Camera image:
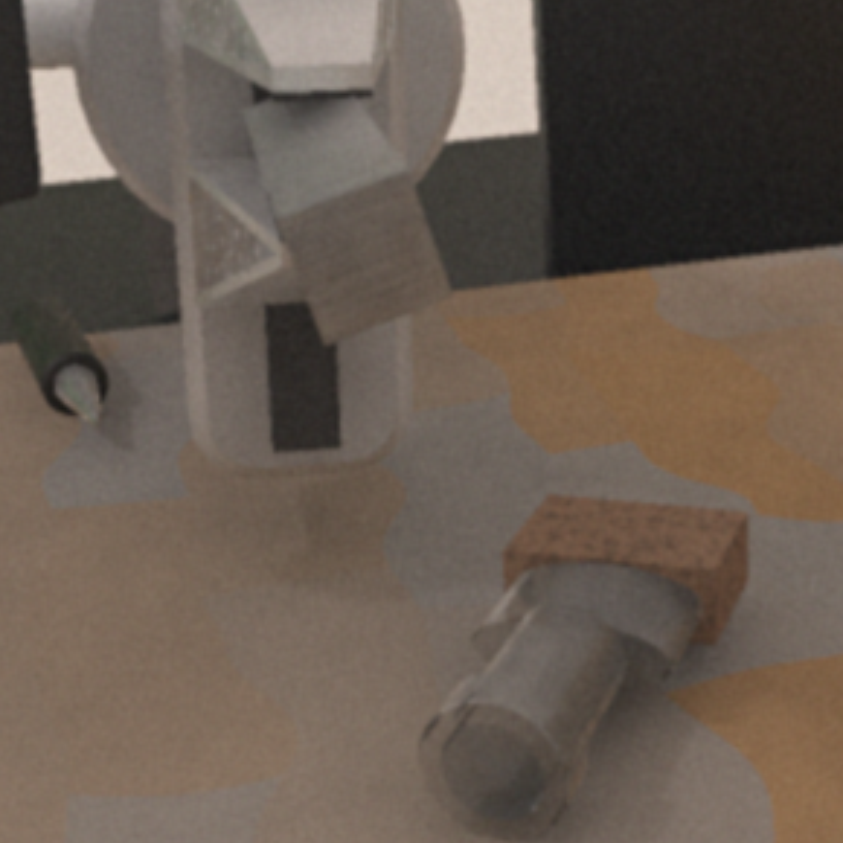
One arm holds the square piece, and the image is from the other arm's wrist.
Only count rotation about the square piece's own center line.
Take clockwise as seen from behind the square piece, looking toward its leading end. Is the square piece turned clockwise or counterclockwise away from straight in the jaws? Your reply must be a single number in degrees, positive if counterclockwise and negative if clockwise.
-18
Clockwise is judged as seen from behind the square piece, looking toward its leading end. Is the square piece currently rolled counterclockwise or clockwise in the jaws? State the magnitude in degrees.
18° clockwise
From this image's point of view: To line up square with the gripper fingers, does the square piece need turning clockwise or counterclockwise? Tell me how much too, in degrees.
18° clockwise
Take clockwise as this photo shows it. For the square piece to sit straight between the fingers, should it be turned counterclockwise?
No
